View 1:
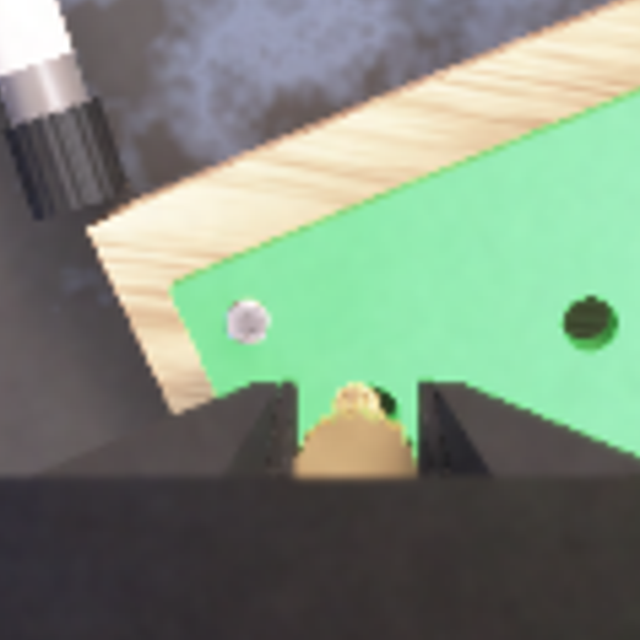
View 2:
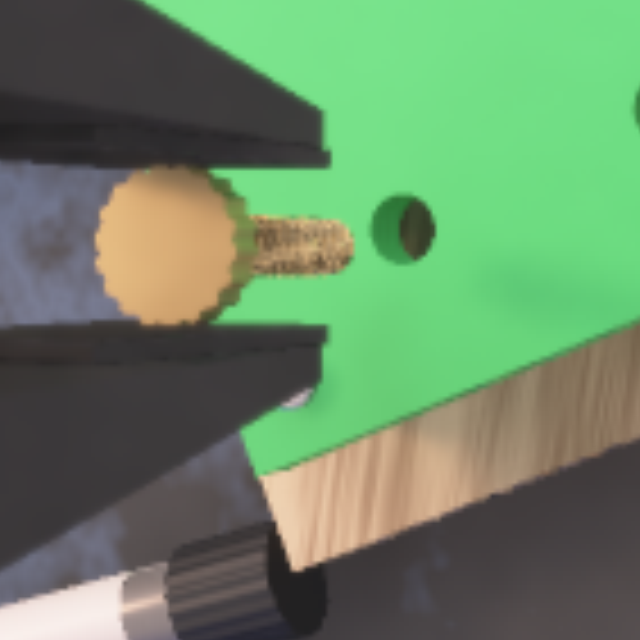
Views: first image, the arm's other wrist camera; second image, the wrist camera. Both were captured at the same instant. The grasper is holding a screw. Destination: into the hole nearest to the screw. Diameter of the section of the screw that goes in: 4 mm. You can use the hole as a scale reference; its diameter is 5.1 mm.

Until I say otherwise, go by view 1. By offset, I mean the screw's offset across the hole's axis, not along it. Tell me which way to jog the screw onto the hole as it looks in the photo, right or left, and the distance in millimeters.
Right, 1 millimeter
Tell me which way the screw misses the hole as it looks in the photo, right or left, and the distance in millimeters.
Left, 1 millimeter
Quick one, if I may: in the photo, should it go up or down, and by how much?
Down, 2 mm
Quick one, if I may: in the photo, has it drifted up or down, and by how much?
Up, 2 mm
